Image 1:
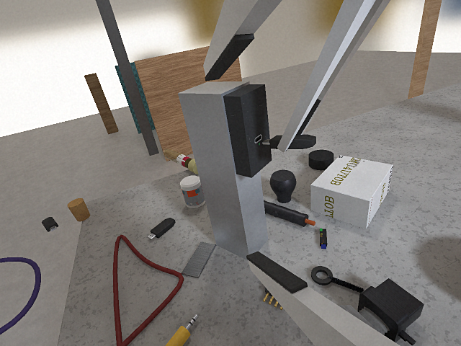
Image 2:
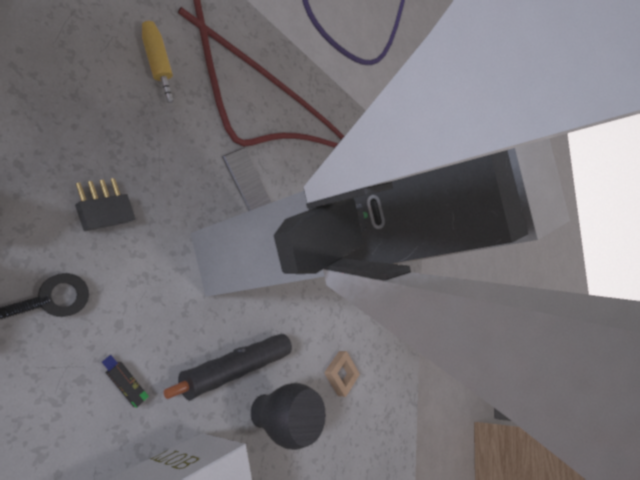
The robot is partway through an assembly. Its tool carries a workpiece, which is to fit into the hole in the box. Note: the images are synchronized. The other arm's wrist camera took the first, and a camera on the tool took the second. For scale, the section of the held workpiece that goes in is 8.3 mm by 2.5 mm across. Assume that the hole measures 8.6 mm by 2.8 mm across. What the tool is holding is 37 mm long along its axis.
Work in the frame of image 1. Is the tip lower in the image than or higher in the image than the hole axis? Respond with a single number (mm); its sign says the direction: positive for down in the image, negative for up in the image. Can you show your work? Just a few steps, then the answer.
Tip at (264, 142), hole at (258, 138)
Gap along the axis ≈ 5.1 mm
Pushed straight in, it lands at (258, 141)
Its miss has a component of 2.2 px down in the image
Scale that way ≈ 1.33 px/mm
Offset = 2.2 / 1.33 = 1.7 mm
=> 1.7
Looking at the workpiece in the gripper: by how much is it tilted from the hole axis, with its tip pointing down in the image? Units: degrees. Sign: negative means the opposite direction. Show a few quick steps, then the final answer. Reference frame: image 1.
Tip at (264, 142)
30 mm back along its center line: (304, 141)
If it were straight, that would be at (302, 147)
The difference has a component of 6.1 px up in the image
At about 1.48 px/mm, that's 6.1 / 1.48 = 4.1 mm
Its tail end leans asin(4.1 / 30) = 8° that way, so its tip points down in the image
=> 8
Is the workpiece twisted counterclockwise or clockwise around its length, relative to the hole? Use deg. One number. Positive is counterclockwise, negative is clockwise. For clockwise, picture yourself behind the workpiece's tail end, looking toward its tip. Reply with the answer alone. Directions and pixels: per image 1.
-8
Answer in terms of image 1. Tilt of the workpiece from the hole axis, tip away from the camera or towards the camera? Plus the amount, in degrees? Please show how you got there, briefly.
Tip at (264, 142)
30 mm back along its center line: (304, 141)
If it were straight, that would be at (302, 147)
The difference has a component of 1.5 px away from the camera
At about 0.57 px/mm, that's 1.5 / 0.57 = 2.6 mm
Its tail end leans asin(2.6 / 30) = 5° that way, so its tip points towards the camera
=> Towards, 5°
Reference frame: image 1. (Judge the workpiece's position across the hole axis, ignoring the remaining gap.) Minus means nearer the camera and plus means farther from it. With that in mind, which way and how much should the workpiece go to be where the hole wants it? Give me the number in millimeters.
-1.5 mm
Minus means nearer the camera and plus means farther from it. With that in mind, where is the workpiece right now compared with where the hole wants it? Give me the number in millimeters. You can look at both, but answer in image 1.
+1.5 mm
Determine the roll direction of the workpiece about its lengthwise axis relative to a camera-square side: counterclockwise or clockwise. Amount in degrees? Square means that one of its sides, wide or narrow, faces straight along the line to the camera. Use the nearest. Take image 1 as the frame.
Can't tell exactly from this view: somewhere between 19° clockwise and 22° counterclockwise. A closer look or another angle would help.
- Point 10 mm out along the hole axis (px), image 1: (269, 140)
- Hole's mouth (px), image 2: (375, 211)
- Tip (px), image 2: (361, 217)
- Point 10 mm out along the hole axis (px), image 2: (356, 215)
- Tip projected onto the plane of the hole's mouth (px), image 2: (370, 215)
